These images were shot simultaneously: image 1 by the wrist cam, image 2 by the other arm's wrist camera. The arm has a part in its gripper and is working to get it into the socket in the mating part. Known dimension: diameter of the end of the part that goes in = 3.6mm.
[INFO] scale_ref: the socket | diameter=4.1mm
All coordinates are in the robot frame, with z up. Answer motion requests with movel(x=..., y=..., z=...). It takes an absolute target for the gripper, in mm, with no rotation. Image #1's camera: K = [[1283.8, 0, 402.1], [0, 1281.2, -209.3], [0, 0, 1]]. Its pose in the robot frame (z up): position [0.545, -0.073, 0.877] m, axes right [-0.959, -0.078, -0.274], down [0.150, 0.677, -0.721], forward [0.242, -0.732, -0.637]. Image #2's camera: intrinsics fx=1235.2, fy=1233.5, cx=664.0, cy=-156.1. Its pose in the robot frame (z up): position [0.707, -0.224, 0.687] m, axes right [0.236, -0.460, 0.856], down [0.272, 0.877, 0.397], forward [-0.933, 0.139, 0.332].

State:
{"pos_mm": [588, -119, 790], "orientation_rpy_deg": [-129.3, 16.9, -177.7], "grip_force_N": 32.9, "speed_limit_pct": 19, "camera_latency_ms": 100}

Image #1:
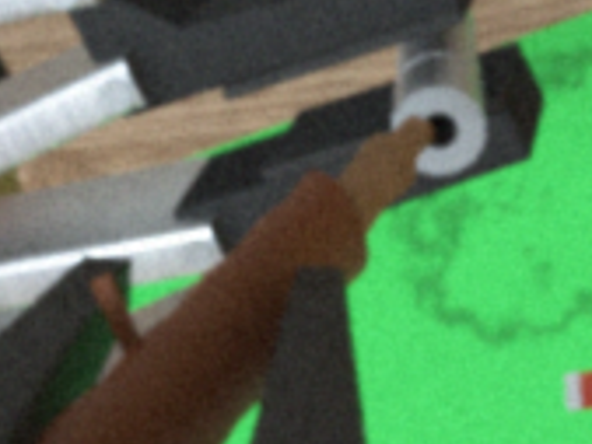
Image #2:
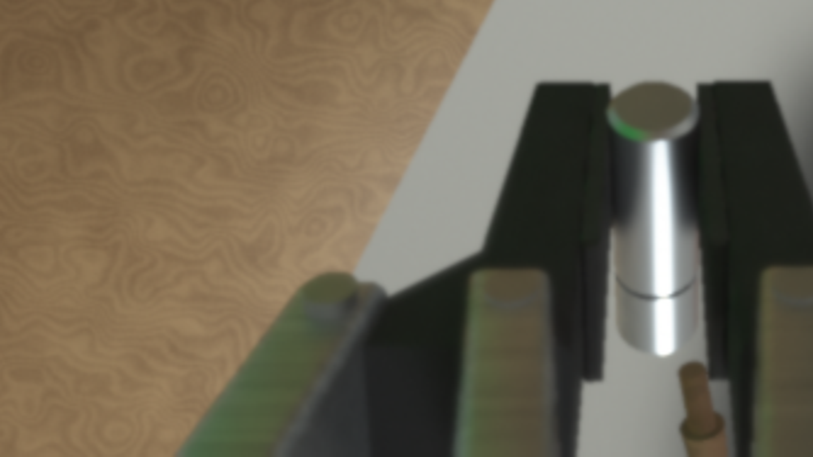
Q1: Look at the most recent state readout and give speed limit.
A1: 19%
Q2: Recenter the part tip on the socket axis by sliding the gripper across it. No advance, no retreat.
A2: movel(x=586, y=-117, z=786)
